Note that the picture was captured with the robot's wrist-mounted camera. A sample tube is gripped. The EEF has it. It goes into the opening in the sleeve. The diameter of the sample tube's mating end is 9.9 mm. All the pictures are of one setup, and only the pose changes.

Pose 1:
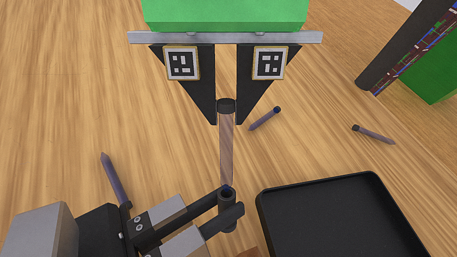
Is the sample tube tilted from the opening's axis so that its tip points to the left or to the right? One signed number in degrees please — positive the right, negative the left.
0

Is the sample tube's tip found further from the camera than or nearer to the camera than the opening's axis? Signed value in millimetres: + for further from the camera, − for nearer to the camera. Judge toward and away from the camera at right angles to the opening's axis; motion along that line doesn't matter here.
-0.2

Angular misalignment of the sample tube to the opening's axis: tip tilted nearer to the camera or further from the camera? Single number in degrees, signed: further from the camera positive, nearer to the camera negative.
0

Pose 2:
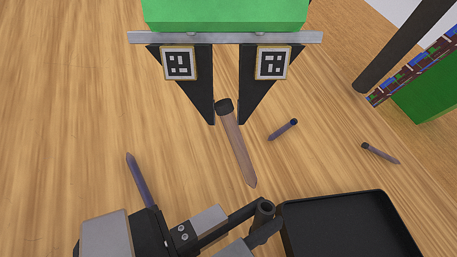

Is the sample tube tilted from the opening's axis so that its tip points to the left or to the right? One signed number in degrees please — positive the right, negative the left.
23

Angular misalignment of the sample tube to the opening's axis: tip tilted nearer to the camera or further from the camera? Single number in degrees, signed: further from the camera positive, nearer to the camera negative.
9

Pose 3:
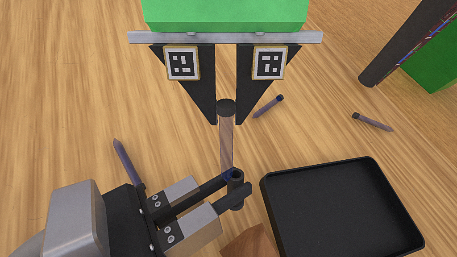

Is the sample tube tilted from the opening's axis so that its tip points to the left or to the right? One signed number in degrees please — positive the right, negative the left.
0

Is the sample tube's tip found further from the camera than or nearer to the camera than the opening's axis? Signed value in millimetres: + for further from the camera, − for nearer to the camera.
-8.3

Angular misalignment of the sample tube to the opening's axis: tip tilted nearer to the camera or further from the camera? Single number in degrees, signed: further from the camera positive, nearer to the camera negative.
7

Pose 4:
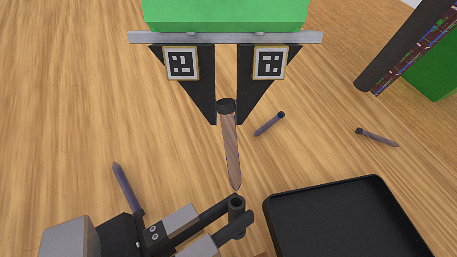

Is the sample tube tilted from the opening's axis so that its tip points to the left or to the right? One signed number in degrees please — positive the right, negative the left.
5

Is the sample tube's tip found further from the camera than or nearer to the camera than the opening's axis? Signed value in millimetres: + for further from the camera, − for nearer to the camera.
-1.6

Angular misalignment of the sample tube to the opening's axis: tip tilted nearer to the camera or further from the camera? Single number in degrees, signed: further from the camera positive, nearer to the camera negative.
0

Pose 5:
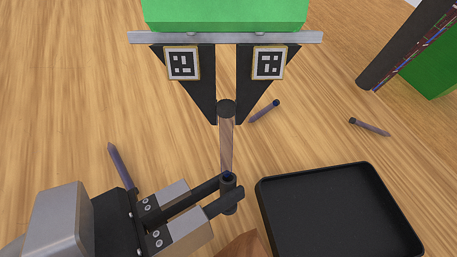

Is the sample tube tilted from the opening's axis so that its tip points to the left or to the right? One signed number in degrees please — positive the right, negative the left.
0

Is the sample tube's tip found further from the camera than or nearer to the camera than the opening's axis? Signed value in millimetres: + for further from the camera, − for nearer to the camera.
-0.7

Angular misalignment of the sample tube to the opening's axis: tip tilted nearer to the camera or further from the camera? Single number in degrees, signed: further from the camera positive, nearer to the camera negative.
13

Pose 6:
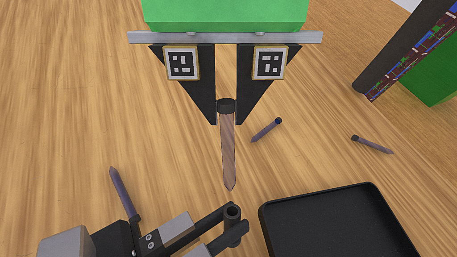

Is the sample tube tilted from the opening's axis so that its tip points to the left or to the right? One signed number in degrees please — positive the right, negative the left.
2

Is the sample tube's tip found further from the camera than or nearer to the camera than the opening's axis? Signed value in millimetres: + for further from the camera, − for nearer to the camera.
1.1

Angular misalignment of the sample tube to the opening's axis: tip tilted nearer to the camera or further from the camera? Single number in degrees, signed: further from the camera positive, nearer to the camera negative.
0

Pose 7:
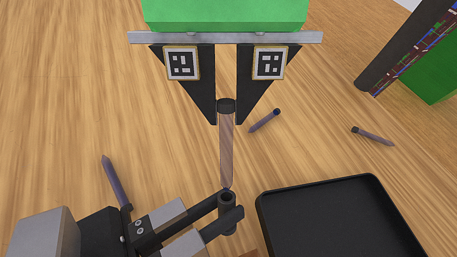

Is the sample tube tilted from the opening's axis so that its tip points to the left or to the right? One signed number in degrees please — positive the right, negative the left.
0

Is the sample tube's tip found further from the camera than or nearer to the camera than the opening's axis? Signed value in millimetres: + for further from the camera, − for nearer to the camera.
0.0

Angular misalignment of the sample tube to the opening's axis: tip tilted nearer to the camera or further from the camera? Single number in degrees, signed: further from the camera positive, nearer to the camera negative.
0

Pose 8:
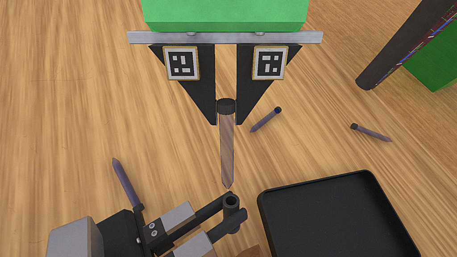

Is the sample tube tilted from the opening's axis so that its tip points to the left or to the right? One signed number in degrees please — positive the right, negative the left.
0

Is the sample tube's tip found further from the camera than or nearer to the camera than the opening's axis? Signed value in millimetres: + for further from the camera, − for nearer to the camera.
-4.7

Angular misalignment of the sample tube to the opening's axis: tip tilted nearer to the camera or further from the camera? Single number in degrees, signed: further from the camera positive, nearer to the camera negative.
-1
